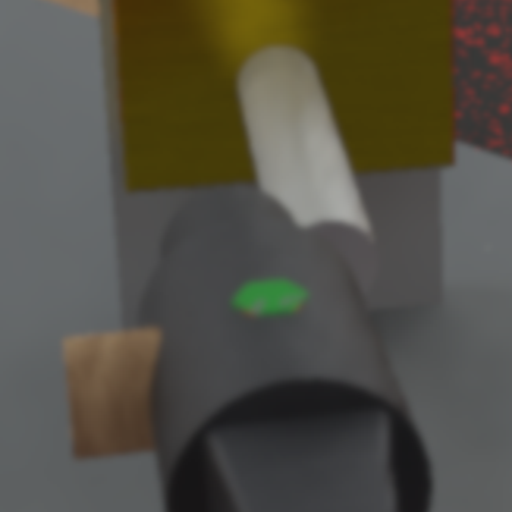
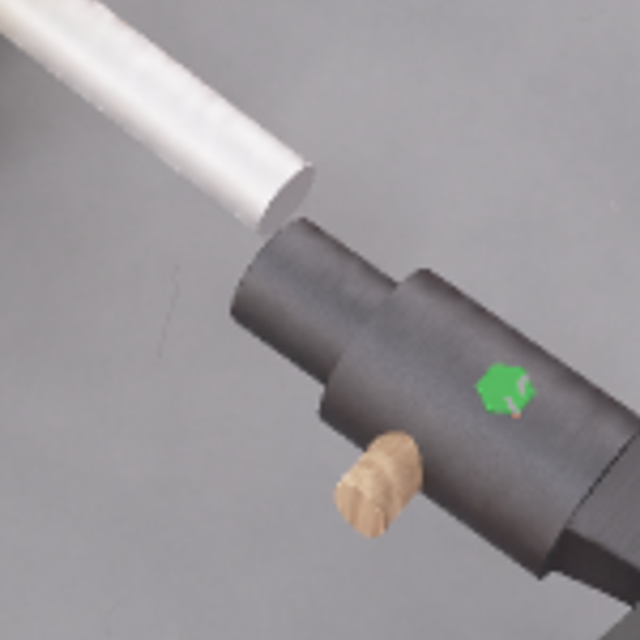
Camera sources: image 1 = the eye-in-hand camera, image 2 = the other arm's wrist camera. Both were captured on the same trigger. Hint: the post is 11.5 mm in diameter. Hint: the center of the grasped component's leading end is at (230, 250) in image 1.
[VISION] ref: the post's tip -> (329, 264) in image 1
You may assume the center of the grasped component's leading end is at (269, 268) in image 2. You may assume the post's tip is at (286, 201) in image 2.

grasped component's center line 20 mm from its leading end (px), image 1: (254, 333)
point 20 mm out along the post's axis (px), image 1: (353, 349)
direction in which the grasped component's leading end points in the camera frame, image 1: [-0.15, -0.28, 0.95]
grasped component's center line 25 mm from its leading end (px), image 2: (426, 381)
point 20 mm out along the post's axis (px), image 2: (402, 291)
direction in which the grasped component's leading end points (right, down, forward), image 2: [-0.79, -0.57, 0.23]
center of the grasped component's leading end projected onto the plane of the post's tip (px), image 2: (227, 236)
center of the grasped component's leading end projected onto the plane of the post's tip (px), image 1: (225, 223)

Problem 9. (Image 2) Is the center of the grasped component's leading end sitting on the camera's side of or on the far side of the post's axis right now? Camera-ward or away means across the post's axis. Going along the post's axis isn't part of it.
camera's side

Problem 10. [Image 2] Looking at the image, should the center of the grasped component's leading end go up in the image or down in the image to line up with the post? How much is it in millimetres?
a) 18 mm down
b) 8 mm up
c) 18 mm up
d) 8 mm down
b

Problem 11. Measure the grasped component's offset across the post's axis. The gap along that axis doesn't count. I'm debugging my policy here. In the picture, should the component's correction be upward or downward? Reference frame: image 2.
Upward

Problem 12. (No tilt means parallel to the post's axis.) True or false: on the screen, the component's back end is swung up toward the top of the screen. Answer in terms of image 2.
True

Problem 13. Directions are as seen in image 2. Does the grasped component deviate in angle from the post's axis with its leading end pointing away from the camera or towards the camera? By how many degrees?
0°
